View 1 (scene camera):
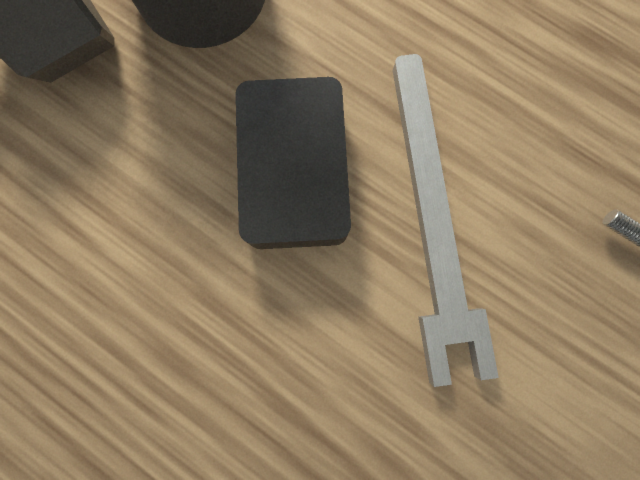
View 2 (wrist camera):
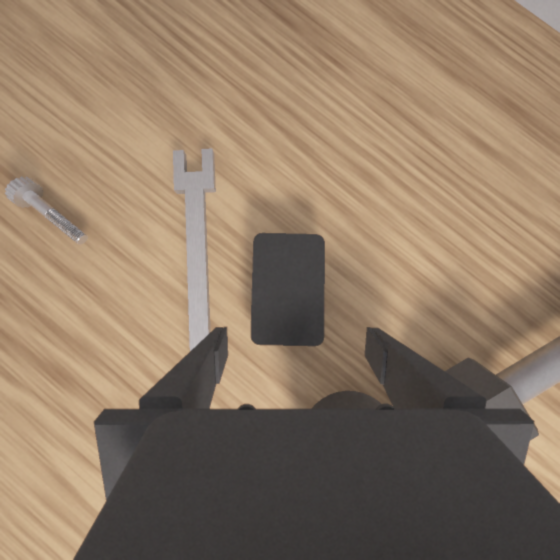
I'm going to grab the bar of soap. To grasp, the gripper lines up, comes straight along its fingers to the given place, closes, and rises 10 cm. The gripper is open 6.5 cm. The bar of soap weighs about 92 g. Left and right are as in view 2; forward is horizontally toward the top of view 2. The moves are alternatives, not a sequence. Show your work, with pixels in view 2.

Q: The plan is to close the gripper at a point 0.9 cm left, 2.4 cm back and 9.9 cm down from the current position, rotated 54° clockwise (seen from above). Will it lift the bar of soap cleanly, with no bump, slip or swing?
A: Open fingertips: (252, 326) and (301, 395)
Their height above the table: 1.2 cm
Way in: a finger hits the bar of soap at (250, 326).
Answer: No.

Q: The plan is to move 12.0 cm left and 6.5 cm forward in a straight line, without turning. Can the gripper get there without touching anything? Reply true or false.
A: Path of the gripper's tip: (296, 341) to (50, 205)
Height above the table: 11.1 cm to 11.1 cm
Nothing is in the way.
Answer: true

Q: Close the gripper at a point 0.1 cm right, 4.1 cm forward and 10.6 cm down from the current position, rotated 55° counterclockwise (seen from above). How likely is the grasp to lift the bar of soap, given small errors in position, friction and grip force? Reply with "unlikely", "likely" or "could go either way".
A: Open fingertips: (266, 311) and (311, 247)
Their height above the table: 0.5 cm
Way in: a finger hits the bar of soap at (281, 323).
Answer: unlikely

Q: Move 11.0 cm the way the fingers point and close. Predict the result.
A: Open fingertips: (248, 282) and (328, 282)
Their height above the table: 0.7 cm
Way in: clear.
The fingers overlap it by 2.2 cm from their tips.
Width at the pads: 5.4 cm
Once gripped, the pads press on it head-on.
Weight: about 92 g
Center of mass: (287, 289)
The pads can hold that.
Answer: It's held firmly, and lifts cleanly.

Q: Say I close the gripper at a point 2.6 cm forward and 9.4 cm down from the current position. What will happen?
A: Open fingertips: (247, 295) and (330, 296)
Their height above the table: 1.6 cm
Way in: clear.
The fingers overlap it by 1.2 cm from their tips.
Width at the pads: 5.4 cm
Once gripped, the pads press on it head-on.
Weight: about 92 g
Center of mass: (287, 289)
The pads can hold that.
Answer: It's held firmly, and lifts cleanly.

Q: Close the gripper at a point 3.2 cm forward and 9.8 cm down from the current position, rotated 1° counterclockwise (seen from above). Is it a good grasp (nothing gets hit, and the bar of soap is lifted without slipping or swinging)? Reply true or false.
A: Open fingertips: (246, 289) and (329, 289)
Their height above the table: 1.3 cm
Way in: clear.
The fingers overlap it by 1.5 cm from their tips.
Width at the pads: 5.5 cm
Once gripped, the pads press on it head-on.
Weight: about 92 g
Center of mass: (287, 289)
The pads can hold that.
Answer: true
